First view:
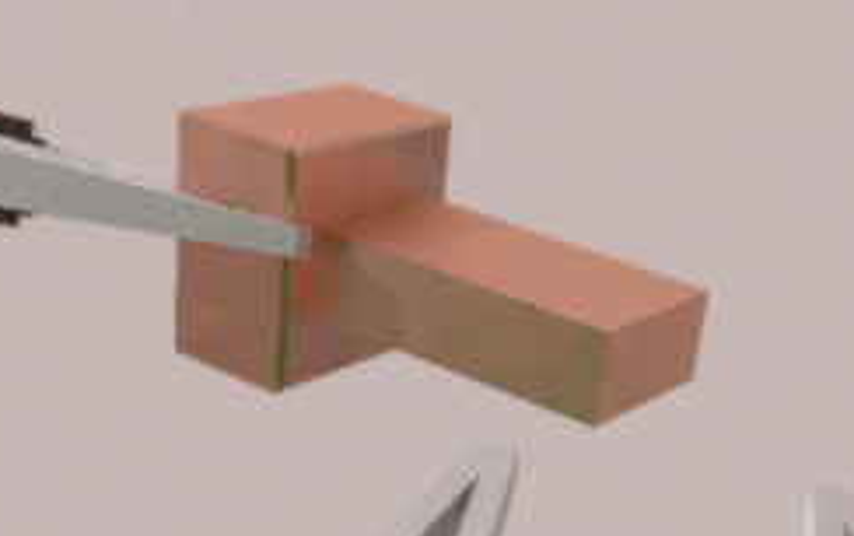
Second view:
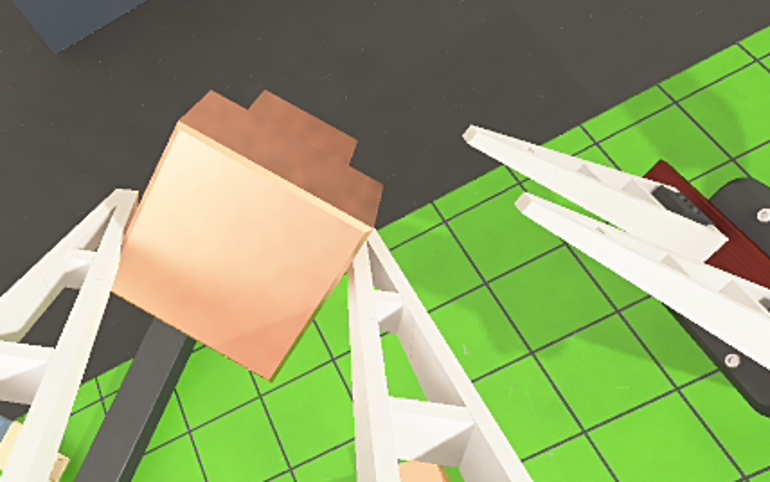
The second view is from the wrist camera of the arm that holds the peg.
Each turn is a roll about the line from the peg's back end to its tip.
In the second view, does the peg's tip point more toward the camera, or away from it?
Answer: away
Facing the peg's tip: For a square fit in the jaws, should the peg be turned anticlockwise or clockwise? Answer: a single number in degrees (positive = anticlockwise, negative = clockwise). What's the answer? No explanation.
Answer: -19
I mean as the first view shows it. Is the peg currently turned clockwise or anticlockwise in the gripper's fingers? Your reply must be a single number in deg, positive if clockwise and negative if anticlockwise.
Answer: -19
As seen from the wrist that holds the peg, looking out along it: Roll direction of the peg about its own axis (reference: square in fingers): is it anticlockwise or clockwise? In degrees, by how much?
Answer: clockwise, 19°
